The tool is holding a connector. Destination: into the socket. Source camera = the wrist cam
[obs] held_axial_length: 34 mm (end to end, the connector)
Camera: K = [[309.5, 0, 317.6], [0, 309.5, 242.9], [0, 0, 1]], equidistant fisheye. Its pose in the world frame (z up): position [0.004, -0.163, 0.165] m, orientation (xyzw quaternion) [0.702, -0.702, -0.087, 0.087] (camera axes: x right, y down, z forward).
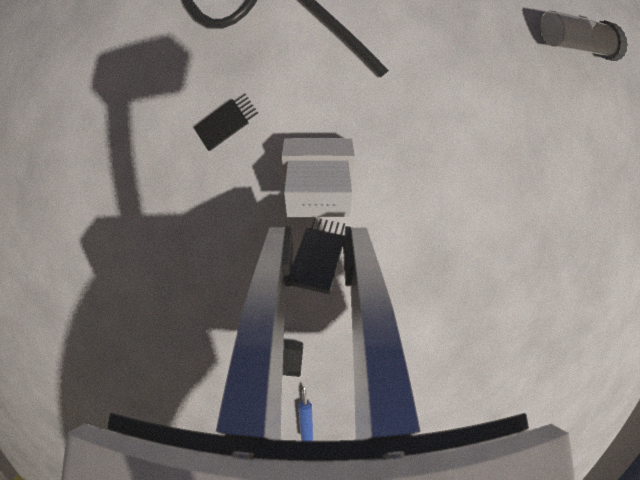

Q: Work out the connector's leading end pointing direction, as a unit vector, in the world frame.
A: [0.59, -0.25, -0.76]
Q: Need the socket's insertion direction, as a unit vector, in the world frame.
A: [0.62, 0.00, -0.78]
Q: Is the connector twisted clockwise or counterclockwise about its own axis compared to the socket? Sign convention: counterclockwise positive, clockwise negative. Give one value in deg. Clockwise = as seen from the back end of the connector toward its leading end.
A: 0
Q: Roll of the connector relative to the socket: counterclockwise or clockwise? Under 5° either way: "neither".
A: neither
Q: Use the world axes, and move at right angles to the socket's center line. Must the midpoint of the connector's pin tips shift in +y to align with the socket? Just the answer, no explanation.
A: Yes
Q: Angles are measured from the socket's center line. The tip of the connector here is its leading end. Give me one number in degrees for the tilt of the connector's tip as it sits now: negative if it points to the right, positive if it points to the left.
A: -15°
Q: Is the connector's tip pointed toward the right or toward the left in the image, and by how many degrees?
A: Toward the right, 15°
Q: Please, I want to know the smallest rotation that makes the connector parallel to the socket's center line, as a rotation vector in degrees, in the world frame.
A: [11, -1, 9]
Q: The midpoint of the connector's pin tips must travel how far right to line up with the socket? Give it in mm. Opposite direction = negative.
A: -5
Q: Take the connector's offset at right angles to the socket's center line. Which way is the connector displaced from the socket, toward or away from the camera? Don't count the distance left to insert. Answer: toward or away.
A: away
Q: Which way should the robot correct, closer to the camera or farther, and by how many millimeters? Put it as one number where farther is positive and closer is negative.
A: -7 mm
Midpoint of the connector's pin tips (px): (329,221)
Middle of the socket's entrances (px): (318,205)
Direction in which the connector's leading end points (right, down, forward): [0.25, -0.76, 0.60]
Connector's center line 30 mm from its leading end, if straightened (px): (331,281)
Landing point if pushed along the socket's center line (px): (329,215)
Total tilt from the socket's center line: 15°
